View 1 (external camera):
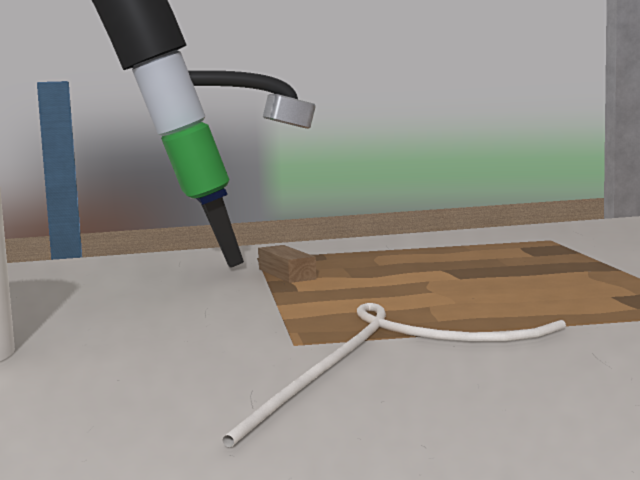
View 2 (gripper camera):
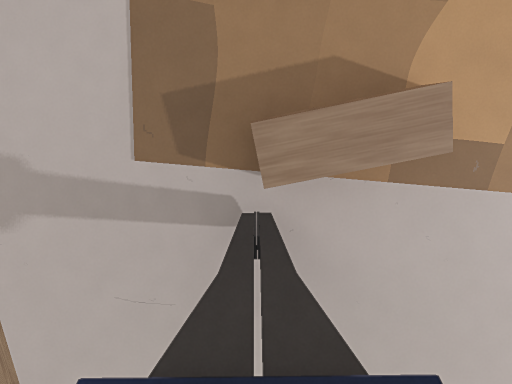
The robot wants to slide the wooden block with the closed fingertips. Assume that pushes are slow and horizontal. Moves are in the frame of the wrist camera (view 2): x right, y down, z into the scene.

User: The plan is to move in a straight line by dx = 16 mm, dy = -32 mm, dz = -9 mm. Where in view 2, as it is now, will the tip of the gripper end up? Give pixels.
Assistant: (294, 150)

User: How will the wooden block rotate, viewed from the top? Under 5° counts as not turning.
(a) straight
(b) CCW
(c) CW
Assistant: c
